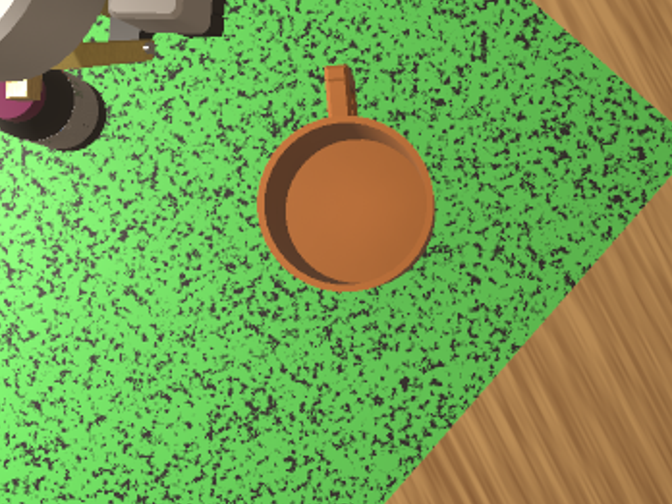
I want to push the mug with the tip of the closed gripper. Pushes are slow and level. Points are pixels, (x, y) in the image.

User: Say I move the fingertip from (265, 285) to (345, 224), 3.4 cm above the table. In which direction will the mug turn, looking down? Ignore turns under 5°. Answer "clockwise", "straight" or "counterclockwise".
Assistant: counterclockwise
